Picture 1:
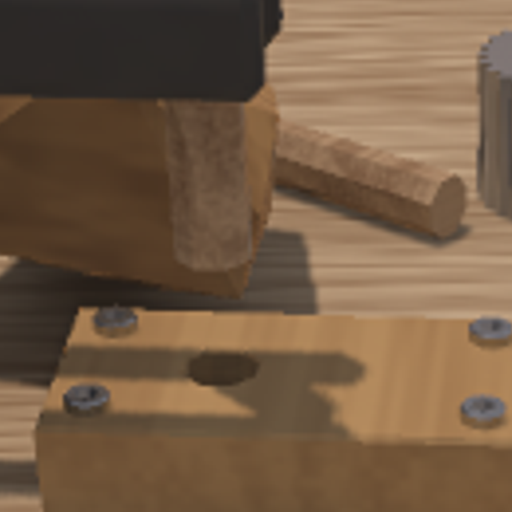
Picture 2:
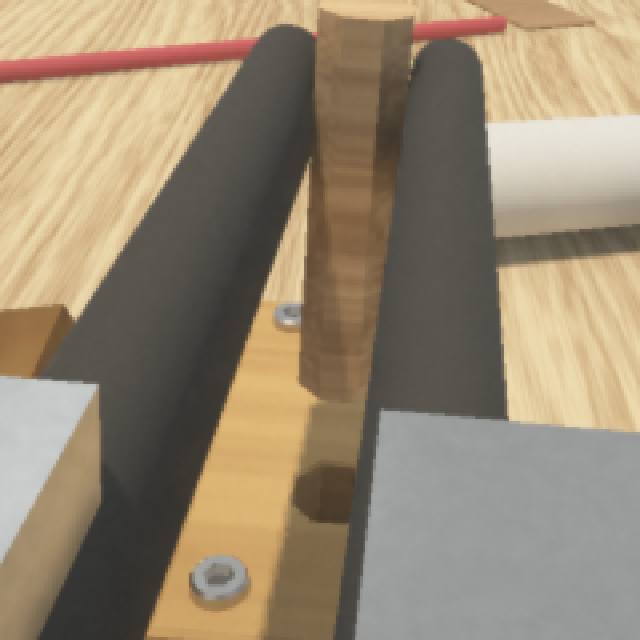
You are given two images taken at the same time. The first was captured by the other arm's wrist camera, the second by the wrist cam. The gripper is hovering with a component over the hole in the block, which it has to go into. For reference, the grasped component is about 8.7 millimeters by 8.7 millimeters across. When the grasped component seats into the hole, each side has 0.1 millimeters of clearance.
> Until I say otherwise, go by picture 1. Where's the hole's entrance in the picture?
(221, 366)
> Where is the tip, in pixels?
(213, 253)
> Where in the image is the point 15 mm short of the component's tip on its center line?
(205, 129)
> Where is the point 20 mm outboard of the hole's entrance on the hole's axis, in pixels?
(210, 209)
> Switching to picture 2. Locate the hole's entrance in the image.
(334, 491)
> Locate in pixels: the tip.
(341, 376)
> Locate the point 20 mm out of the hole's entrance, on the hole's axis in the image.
(344, 330)
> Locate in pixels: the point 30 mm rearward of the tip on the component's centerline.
(361, 105)
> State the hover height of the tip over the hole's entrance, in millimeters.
14.6 mm
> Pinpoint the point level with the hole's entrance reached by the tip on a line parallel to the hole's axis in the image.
(334, 490)
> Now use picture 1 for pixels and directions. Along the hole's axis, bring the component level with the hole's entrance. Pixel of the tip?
(221, 366)
